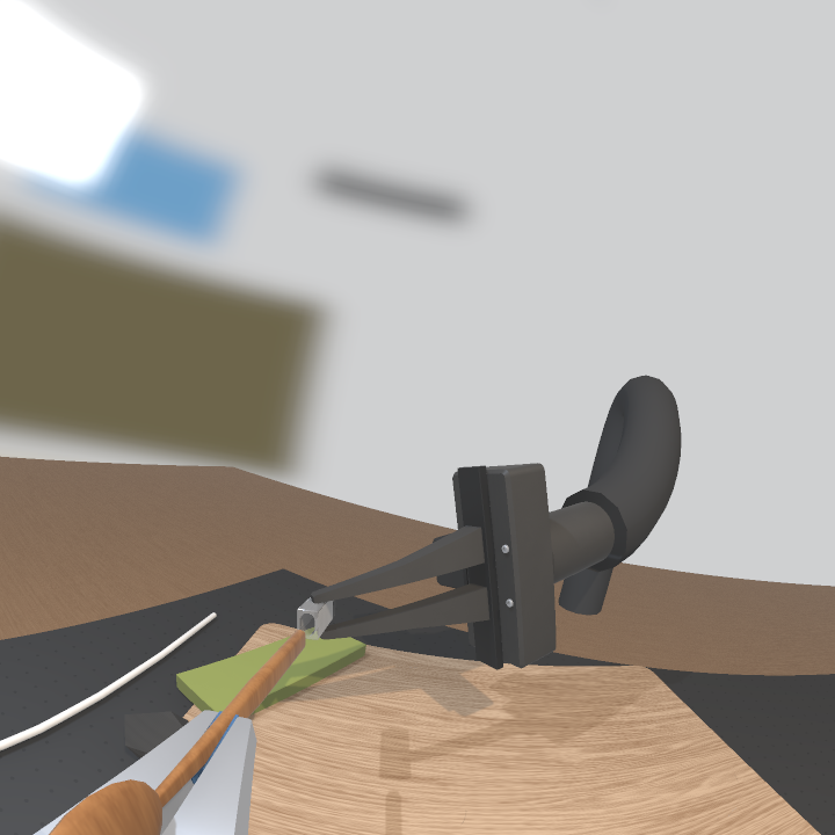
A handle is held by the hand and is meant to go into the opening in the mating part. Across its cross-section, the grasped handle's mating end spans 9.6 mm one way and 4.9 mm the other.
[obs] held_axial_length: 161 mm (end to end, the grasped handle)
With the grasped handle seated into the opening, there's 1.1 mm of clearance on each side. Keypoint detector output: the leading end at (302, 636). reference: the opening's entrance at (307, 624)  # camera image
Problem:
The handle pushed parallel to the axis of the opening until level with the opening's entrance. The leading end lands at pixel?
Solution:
(307, 630)
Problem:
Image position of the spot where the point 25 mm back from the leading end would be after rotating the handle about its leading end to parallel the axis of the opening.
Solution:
(285, 656)
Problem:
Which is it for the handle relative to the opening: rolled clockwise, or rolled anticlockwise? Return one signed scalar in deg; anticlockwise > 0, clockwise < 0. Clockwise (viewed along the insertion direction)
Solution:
+1.2
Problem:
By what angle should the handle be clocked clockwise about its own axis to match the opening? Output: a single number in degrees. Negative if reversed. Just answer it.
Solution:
+1.2
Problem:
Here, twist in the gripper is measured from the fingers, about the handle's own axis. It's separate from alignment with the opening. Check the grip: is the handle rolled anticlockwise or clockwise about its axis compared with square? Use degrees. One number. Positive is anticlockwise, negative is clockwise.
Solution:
-1.6
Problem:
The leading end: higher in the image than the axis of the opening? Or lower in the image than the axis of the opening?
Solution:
lower
